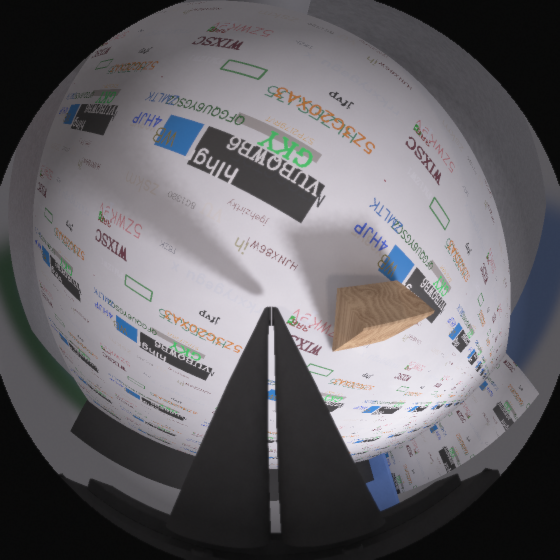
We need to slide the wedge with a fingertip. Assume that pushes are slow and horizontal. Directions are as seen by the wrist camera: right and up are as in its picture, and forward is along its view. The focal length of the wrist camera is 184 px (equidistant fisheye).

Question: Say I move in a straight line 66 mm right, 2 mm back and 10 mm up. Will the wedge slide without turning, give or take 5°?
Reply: No

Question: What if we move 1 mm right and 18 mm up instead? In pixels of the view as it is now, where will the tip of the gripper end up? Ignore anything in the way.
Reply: (272, 282)

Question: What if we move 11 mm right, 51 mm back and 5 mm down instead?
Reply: (292, 339)

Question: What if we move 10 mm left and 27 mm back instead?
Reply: (250, 316)
